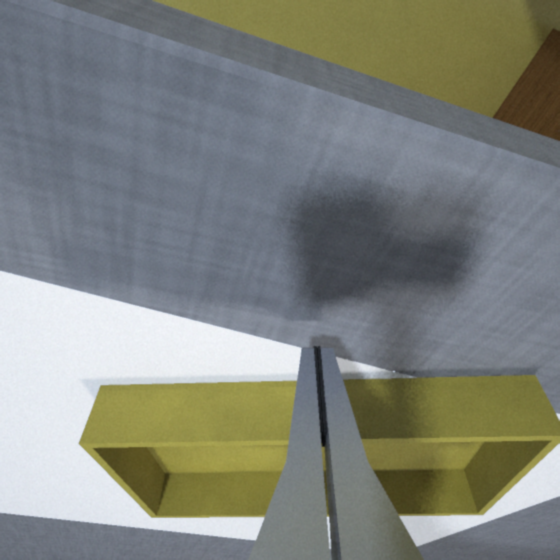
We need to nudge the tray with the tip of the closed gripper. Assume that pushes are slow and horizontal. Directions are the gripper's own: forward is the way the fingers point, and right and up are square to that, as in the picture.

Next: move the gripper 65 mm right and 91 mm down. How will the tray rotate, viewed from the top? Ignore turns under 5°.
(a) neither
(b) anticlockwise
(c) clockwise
c
